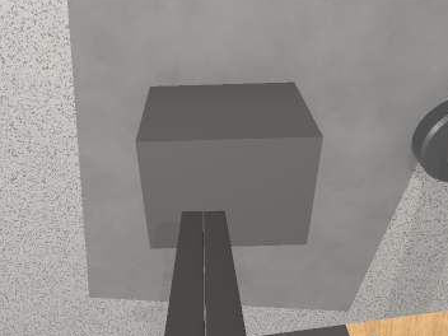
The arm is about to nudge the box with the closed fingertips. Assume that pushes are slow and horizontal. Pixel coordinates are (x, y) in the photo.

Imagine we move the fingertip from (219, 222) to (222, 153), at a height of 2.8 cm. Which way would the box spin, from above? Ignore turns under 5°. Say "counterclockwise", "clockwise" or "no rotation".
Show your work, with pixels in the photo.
In the photo, it goes mostly up.
The center of mass is at (225, 162). Projected to the push's height, it's at (223, 150).
The push's line passes through the center of mass.
Pushing up, through the center of mass, slides it with almost no turn.
Answer: no rotation
